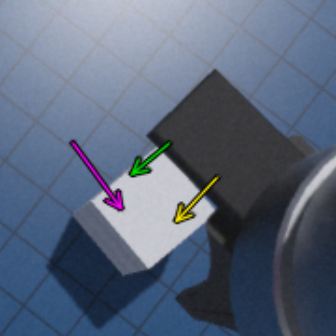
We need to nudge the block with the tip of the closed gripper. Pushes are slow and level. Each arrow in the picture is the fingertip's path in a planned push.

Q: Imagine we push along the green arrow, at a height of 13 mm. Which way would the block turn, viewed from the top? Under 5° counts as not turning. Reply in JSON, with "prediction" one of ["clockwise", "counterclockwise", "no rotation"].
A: {"prediction": "counterclockwise"}
